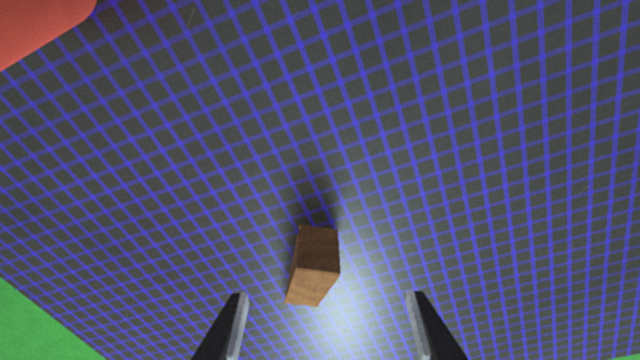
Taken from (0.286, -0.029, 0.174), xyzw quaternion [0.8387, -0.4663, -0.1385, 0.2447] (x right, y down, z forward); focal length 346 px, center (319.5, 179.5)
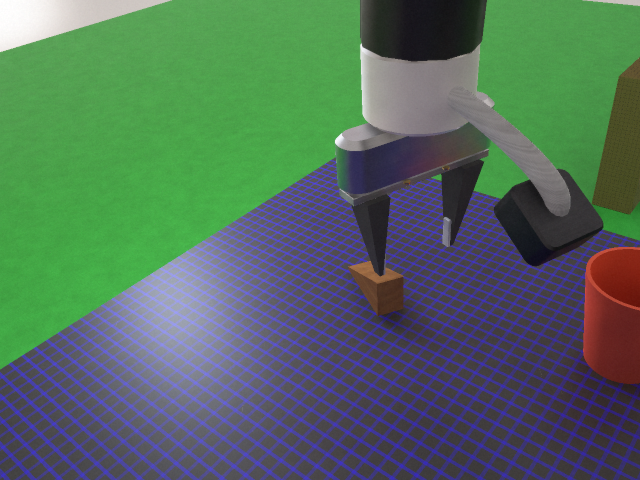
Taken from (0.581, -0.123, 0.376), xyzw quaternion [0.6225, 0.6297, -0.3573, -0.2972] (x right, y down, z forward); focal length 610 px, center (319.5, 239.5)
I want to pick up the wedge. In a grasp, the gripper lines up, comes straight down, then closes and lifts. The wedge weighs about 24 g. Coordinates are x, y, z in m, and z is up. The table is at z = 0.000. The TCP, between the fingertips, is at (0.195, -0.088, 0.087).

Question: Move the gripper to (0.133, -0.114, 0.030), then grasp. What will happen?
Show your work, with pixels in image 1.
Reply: Open fingertips: (260, 292) and (356, 291)
Their height above the table: 0.030 m
Way in: clear.
Between the pads: nothing. They close 0.002 m short of it.
Answer: The fingers miss it, and close on air.

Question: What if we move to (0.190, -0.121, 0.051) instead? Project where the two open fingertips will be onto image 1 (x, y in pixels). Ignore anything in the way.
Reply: (317, 267) and (437, 265)

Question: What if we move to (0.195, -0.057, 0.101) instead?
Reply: (154, 298) and (339, 296)
